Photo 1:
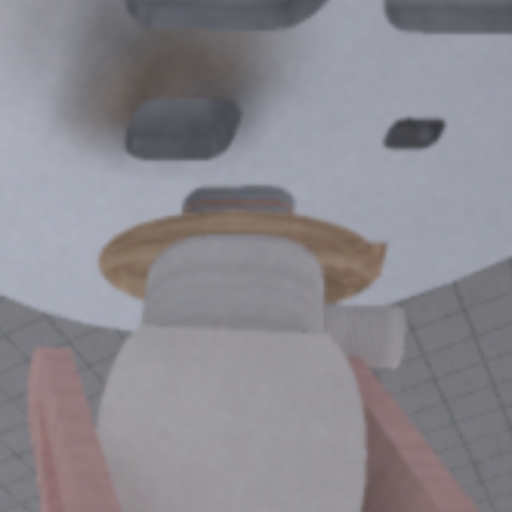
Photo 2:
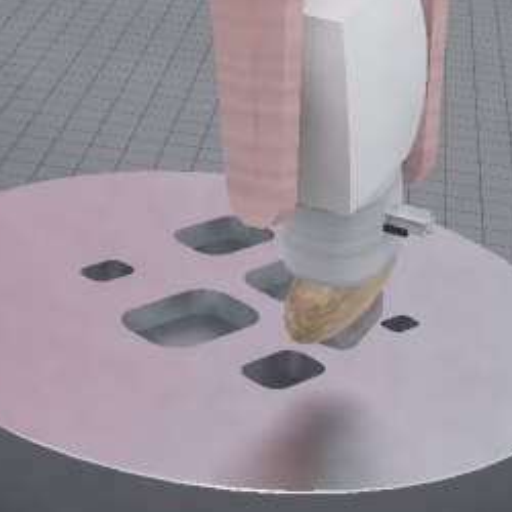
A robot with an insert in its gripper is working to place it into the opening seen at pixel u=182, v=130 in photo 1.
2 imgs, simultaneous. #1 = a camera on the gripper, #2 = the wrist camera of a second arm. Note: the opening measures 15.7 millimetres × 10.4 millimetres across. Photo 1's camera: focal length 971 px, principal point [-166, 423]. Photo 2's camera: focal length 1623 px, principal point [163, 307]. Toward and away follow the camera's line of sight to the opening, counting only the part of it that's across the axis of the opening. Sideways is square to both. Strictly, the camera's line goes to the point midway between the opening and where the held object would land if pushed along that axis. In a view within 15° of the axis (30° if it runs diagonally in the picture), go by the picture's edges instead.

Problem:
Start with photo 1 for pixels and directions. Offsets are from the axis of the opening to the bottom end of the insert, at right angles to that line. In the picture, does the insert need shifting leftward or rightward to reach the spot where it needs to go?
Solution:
It needs shifting leftward.
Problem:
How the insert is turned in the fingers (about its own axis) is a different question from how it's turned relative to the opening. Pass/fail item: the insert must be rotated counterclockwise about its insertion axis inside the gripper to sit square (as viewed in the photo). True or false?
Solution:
False
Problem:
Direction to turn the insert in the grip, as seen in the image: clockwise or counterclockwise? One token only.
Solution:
clockwise
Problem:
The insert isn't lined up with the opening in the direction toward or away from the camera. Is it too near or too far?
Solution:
Too far
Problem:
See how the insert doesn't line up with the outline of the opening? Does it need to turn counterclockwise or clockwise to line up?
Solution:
clockwise
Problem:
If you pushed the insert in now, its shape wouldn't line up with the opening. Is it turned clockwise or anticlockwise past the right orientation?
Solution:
It's turned anticlockwise past it.
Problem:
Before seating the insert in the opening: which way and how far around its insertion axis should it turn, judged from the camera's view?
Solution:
clockwise 13°
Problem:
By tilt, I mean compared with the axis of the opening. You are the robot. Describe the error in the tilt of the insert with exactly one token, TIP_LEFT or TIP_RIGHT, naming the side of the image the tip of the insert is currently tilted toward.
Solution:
TIP_RIGHT
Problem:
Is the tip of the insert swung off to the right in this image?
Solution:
Yes.
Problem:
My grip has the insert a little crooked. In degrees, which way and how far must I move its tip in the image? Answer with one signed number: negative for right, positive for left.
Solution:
13°
